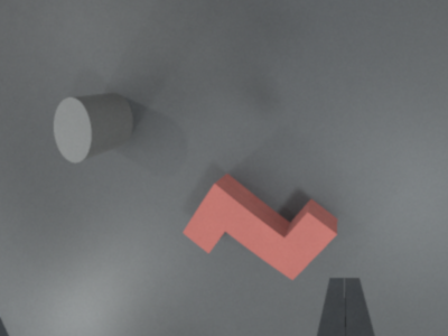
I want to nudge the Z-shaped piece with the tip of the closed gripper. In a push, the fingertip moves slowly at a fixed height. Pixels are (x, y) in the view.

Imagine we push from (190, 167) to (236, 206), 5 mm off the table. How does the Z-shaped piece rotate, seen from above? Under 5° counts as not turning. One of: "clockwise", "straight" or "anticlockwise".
straight
